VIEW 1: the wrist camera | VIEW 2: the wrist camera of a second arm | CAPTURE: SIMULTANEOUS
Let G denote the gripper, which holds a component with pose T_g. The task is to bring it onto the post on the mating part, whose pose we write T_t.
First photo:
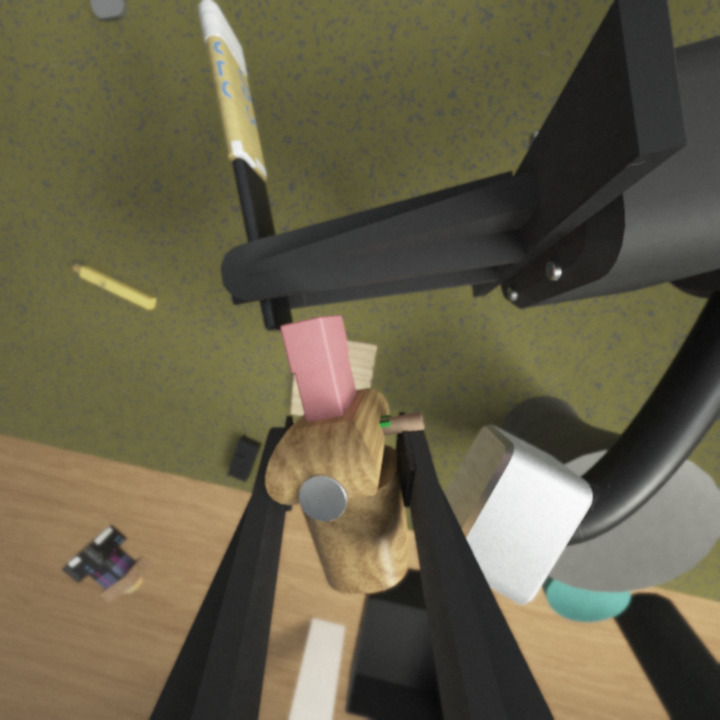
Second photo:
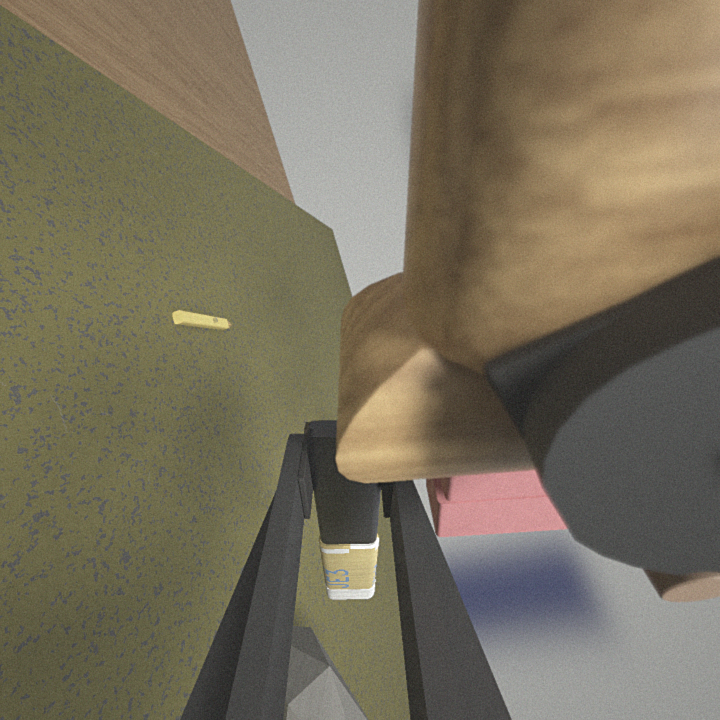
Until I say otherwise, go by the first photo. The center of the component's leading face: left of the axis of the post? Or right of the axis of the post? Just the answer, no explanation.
right
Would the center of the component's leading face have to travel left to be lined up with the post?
yes
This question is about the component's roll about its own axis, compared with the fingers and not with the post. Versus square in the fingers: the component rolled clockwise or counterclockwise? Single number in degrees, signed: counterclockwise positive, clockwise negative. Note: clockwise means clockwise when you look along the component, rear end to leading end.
10
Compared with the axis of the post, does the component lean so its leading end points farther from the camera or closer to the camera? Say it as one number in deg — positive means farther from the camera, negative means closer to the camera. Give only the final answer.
-6
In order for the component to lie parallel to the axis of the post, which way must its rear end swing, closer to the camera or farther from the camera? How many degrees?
closer, 6°
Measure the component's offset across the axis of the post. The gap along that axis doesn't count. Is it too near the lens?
Yes
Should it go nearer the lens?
No
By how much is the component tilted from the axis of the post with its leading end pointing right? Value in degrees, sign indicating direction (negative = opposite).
-2
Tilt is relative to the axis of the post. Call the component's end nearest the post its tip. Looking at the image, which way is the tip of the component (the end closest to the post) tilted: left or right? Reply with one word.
left
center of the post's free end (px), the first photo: [281, 331]
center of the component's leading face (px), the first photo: [314, 319]
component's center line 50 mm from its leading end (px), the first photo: [357, 506]
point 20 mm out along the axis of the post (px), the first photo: [292, 390]
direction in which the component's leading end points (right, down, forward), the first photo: [-0.21, -0.97, -0.11]
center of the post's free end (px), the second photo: [345, 424]
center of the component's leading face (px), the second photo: [500, 503]
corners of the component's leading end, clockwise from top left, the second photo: [425, 482], [557, 472], [588, 528], [436, 538]
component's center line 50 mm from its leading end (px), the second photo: [605, 152]
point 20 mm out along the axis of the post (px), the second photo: [342, 350]
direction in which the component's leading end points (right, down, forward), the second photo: [0.12, 0.78, 0.62]
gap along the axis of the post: 3 mm
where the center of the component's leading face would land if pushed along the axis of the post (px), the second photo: [495, 511]
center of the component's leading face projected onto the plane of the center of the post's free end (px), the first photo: [312, 309]
